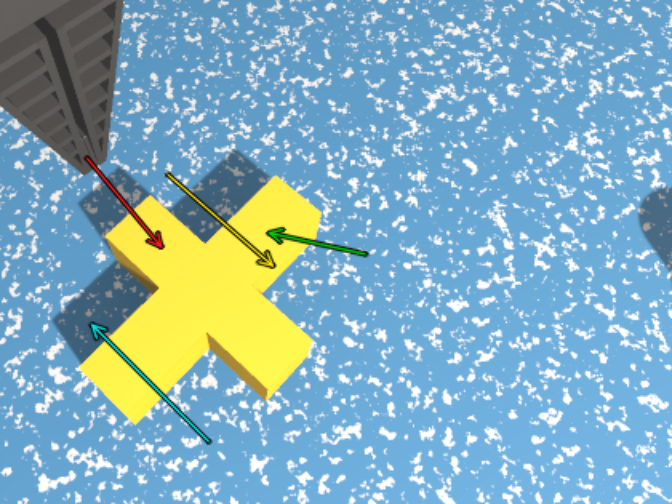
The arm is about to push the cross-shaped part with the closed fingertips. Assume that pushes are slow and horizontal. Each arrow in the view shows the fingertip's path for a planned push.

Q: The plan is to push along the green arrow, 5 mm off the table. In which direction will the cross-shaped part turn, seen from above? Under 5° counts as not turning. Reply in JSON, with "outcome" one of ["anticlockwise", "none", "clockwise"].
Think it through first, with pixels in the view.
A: The push goes from [365, 254] to [269, 232].
In the view, it goes mostly left.
The center of mass is at [207, 297]. Projected to the push's height, it's at [208, 302].
The push's line passes above the center of mass.
Pushing left, above the center of mass, turns it counterclockwise.
Answer: {"outcome": "anticlockwise"}
